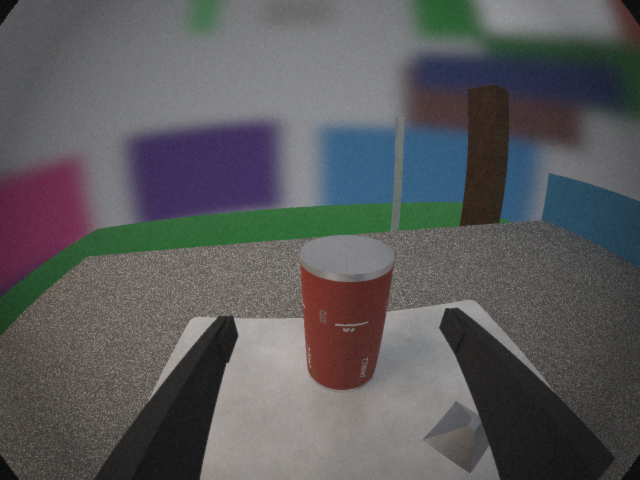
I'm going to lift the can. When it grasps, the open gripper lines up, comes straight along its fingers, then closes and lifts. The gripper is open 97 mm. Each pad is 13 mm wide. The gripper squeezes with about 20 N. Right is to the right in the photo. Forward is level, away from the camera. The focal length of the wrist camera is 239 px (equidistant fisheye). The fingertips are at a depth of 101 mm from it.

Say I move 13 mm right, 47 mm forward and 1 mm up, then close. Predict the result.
It slips out as the fingers close.

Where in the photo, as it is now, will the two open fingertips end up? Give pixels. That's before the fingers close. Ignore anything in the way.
[278, 275] and [429, 270]
